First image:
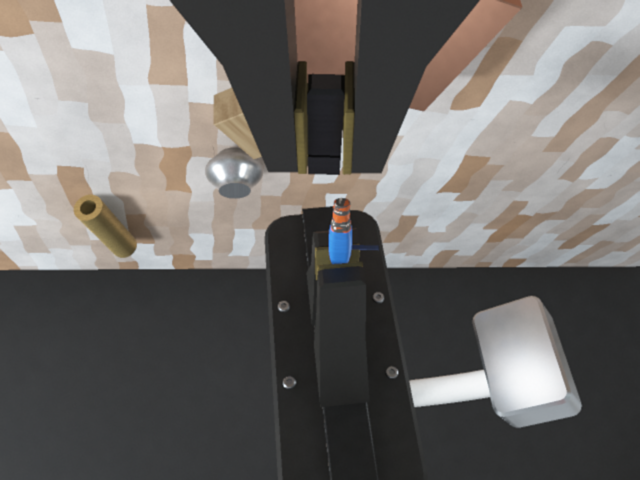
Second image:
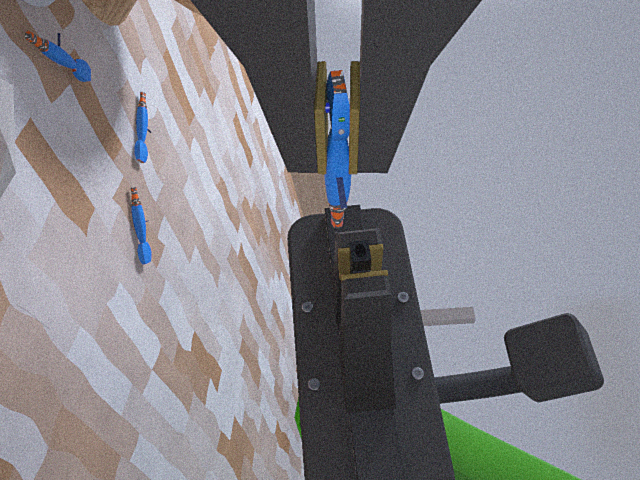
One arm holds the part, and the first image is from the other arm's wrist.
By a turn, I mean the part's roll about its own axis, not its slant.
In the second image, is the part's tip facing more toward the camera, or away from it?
Away
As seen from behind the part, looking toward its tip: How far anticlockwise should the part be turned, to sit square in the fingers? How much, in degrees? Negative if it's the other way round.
-8
